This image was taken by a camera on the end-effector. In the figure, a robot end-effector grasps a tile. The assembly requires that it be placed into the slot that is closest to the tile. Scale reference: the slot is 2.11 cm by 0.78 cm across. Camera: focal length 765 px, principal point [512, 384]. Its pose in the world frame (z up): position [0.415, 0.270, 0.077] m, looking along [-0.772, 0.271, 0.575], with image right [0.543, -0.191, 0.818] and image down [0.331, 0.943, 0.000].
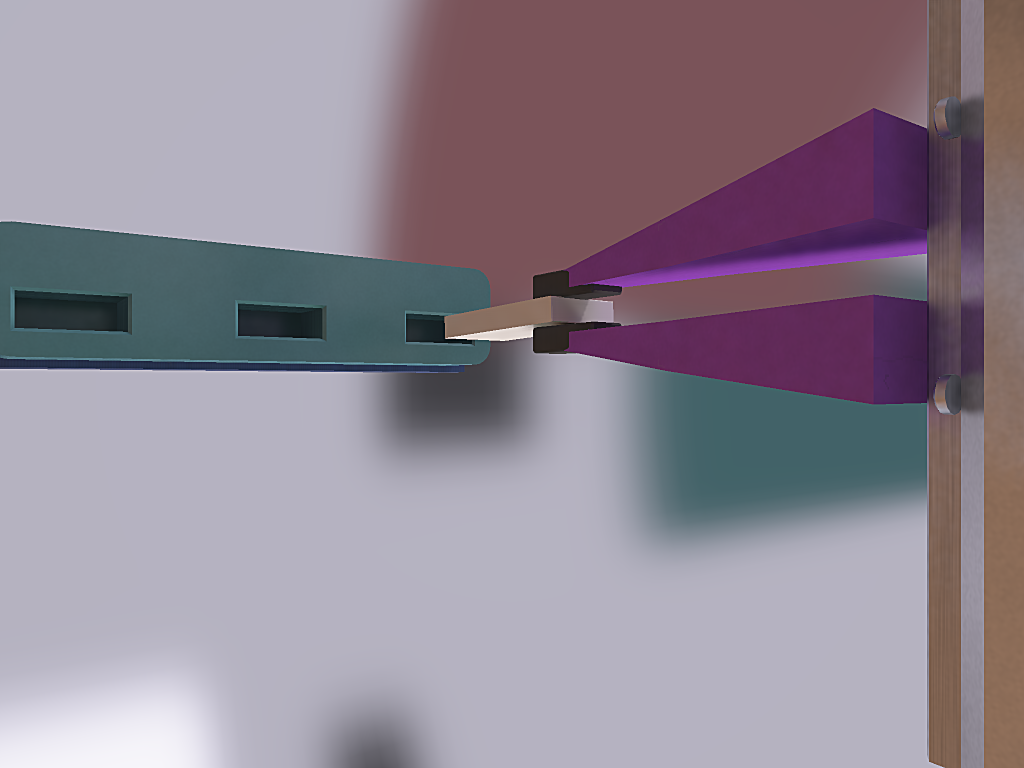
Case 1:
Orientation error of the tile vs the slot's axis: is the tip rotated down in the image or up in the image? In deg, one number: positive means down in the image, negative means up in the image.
+2
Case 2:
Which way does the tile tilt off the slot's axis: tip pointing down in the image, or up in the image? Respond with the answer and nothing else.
Down
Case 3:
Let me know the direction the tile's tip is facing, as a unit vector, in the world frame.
[-0.93, 0.37, -0.06]
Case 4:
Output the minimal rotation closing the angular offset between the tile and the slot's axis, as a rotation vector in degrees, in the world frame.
[1, 3, 2]
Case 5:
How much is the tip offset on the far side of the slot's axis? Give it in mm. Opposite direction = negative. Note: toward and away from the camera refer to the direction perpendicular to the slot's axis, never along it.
-0.3
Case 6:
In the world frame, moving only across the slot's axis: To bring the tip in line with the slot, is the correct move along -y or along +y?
-y
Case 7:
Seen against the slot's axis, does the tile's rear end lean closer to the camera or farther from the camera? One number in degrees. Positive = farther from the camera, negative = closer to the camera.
+4
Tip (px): [474, 329]
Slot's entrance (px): [441, 328]
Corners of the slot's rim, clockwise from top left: [407, 313], [473, 316], [473, 343], [407, 341]
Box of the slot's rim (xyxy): [407, 313, 473, 343]
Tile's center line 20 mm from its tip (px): [523, 321]
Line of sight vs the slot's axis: 30 deg
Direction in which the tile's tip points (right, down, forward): [-0.62, 0.04, 0.78]
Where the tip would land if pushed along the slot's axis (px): [440, 332]
